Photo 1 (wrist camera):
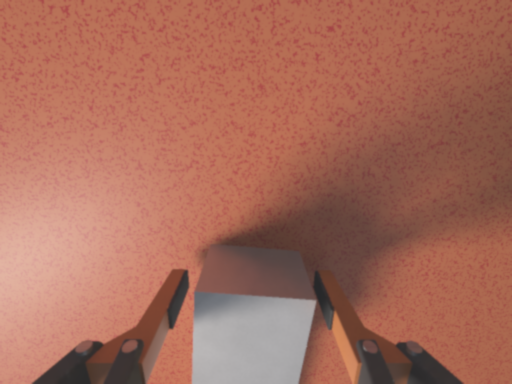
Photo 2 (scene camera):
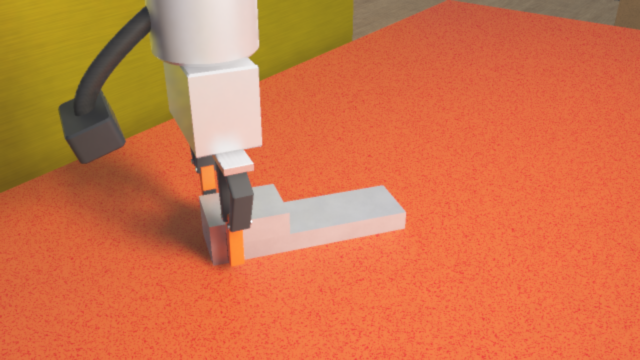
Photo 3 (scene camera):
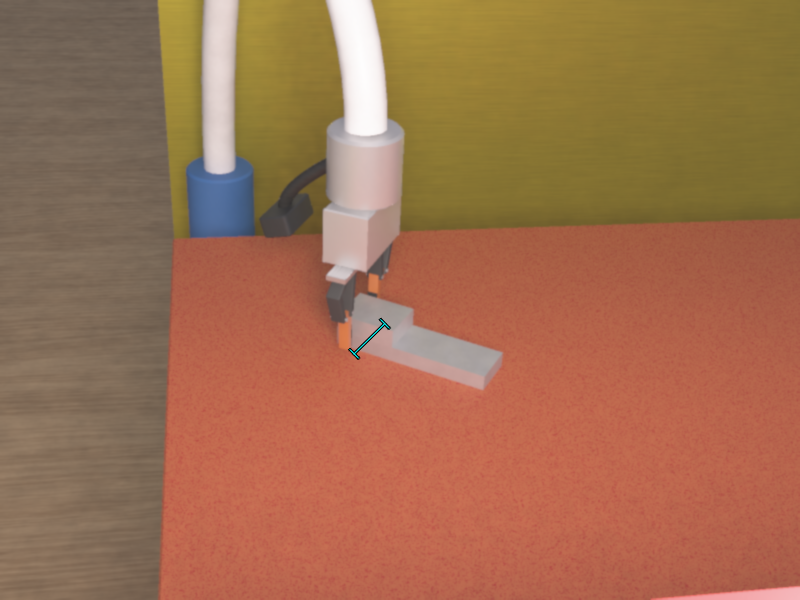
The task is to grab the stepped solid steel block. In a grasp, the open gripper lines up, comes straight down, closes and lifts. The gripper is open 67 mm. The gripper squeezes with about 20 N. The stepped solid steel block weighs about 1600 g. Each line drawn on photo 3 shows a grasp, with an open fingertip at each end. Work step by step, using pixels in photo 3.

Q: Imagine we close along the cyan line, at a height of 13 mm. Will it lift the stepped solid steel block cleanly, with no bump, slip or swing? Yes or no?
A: Open fingertips: [354, 353] and [384, 323]
Way in: a finger hits the stepped solid steel block at [381, 303].
Answer: No
